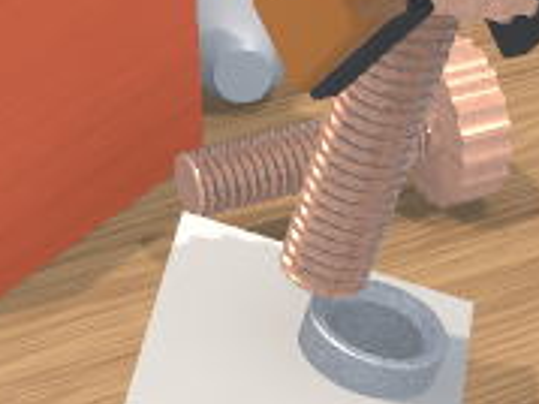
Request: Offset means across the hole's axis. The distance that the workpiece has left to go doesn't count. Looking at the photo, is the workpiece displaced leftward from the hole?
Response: Yes
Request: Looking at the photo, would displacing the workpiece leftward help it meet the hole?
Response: No
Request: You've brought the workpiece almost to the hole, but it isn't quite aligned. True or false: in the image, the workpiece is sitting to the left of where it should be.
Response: True
